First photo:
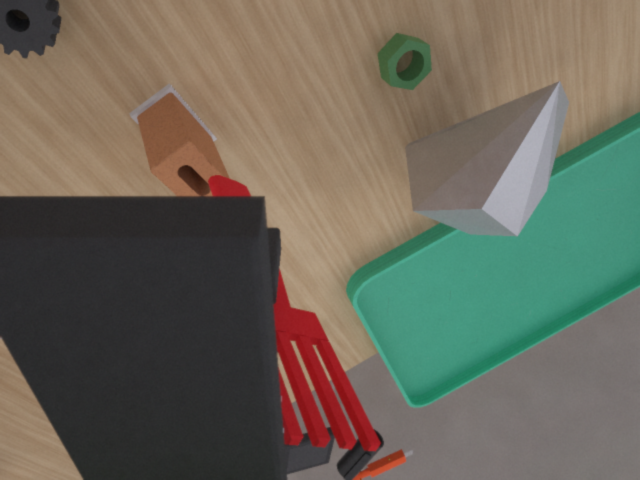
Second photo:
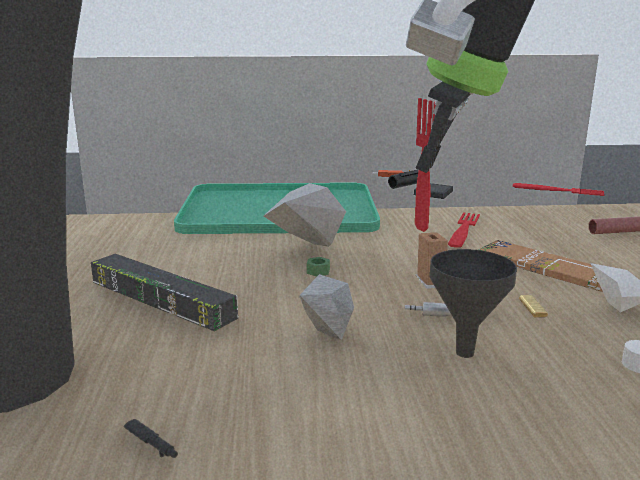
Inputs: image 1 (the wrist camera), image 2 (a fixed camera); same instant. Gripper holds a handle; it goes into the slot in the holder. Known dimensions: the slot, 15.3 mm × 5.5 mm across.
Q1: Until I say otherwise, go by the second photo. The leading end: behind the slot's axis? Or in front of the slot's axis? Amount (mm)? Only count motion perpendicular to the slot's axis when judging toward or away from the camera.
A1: Behind, 0.7 mm

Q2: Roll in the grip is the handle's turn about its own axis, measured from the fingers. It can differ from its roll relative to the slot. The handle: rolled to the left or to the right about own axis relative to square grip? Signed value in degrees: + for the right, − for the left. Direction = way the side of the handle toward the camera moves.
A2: -31

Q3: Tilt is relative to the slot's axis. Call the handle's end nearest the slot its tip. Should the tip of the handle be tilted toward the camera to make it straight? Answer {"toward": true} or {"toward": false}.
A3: {"toward": true}

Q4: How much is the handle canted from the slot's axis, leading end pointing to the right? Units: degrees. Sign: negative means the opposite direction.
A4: -1

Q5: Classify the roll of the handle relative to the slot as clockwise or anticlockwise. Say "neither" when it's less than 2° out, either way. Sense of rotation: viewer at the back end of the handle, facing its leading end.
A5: Anticlockwise
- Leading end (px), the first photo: [226, 181]
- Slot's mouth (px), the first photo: [194, 180]
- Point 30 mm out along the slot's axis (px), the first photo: [213, 234]
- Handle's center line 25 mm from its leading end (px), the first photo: [240, 214]
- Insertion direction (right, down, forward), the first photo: [-0.37, -0.63, 0.68]
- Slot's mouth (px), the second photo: [433, 236]
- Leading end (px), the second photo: [421, 229]
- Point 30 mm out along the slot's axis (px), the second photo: [434, 201]
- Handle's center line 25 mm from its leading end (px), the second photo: [422, 202]
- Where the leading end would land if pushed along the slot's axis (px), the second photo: [421, 236]
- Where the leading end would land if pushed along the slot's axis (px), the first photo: [222, 172]

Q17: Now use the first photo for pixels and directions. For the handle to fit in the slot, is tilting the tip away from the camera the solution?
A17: No

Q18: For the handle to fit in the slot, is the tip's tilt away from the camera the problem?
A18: Yes
